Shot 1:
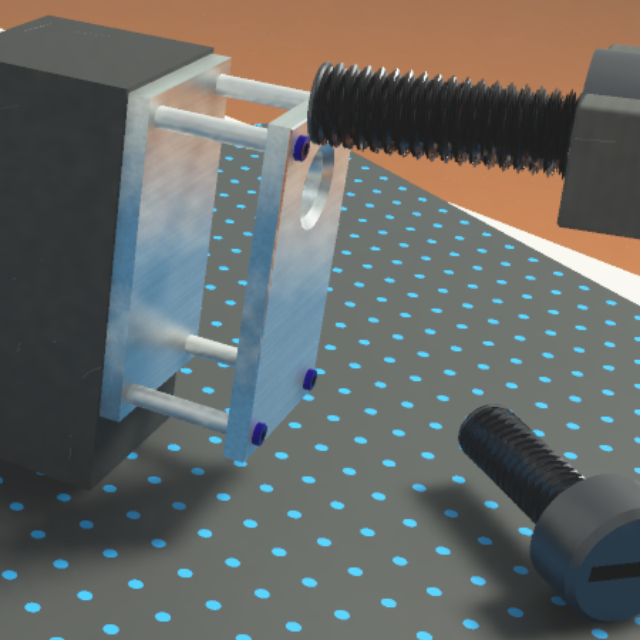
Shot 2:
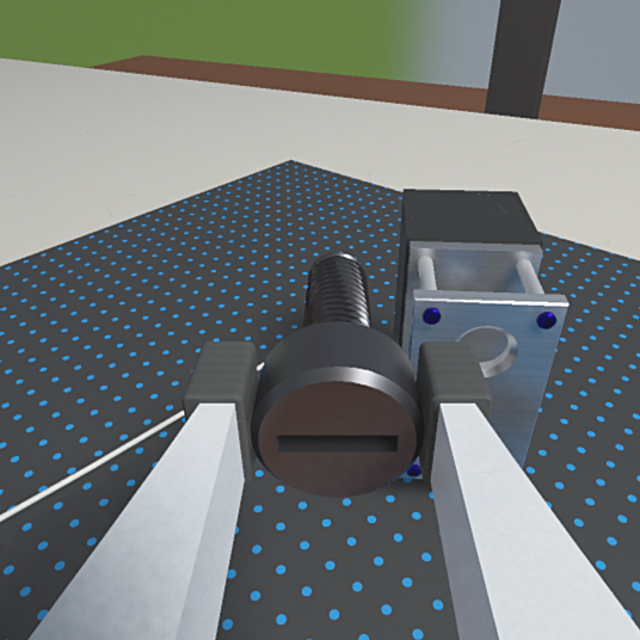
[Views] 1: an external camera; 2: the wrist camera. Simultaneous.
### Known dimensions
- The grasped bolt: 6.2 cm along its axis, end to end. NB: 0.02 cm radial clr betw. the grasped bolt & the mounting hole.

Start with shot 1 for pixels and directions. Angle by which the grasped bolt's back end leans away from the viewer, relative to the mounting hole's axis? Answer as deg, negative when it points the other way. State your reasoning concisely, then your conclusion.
If it were straight, the grasped bolt would be seen about 73° from end-on
It's seen about 76° from end-on
Its back end leans 76 - 73 = 3° away from the viewer, so its tip points toward the viewer
Answer: 3
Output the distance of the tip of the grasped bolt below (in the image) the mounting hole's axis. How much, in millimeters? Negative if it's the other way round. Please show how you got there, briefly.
Tip at (318, 102), mounting hole at (317, 185)
Gap along the axis ≈ 11.6 mm
Pushed straight in, it lands at (260, 90)
Its miss has a component of 79.7 px toward the top of the picture
Scale that way ≈ 4.88 px/mm
Offset = 79.7 / 4.88 = 16.3 mm
Answer: -16.3
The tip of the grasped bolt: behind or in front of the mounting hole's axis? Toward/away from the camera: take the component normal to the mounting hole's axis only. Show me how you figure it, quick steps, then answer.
Shot 1: tip at (318, 102), mounting hole at (317, 185)
Shot 2: tip at (337, 278), mounting hole at (484, 352)
Let g be the gap along the axis, d the offset away from shot 1's camera, and s the offset downward in shot 1
s ≈ -16.3 mm
In shot 1 it looks -3.7 mm out along the axis: 0.96 g + 0.28 d + 0.01 s = -3.7
In shot 2 it looks -32.7 mm across the axis (right is positive): 0.8 d - 0.6 s = -32.7
Solving: g = 11.8 mm, d = -53.1 mm
Answer: in front
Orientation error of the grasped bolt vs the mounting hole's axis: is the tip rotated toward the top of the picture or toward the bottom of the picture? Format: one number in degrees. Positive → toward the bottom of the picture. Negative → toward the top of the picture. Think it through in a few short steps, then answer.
Tip at (318, 102)
30 mm back along its center line: (482, 123)
If it were straight, that would be at (478, 135)
The difference has a component of 12.8 px toward the top of the picture
At about 5.73 px/mm, that's 12.8 / 5.73 = 2.2 mm
Its back end leans asin(2.2 / 30) = 4° that way, so its tip points toward the bottom of the picture
Answer: 4
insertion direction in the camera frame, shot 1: [-0.86, -0.27, 0.43]
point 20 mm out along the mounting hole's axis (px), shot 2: (494, 396)
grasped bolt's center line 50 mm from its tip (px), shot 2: (337, 398)
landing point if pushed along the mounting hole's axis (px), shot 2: (340, 257)
